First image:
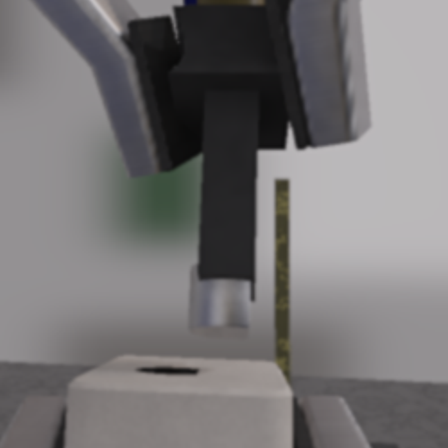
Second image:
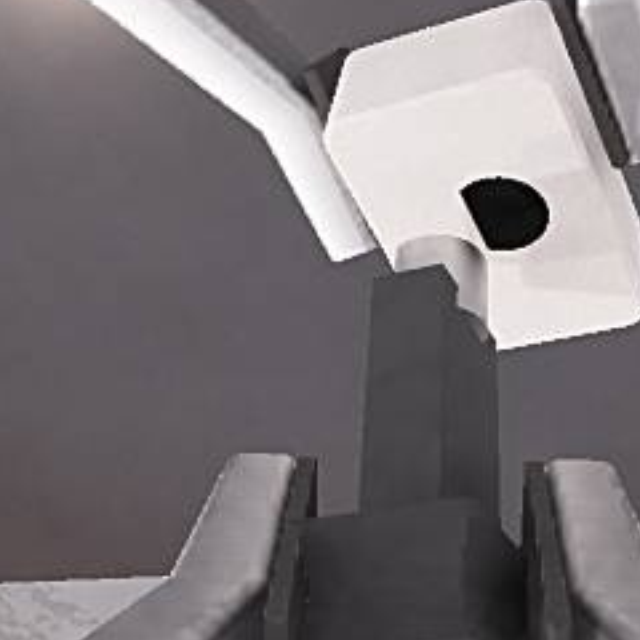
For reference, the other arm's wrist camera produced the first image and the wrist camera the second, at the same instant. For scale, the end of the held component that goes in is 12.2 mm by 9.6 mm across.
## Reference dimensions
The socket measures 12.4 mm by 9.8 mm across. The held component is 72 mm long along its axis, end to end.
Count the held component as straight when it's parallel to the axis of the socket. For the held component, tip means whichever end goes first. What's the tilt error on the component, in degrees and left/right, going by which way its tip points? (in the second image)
5° left
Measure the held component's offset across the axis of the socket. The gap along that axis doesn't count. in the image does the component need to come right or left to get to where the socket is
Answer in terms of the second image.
right
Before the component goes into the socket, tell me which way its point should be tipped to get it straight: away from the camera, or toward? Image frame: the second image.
Away
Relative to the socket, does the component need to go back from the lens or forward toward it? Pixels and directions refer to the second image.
Forward toward the lens, 4 mm.
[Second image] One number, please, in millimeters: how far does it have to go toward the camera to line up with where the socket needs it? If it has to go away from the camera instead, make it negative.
+4 mm
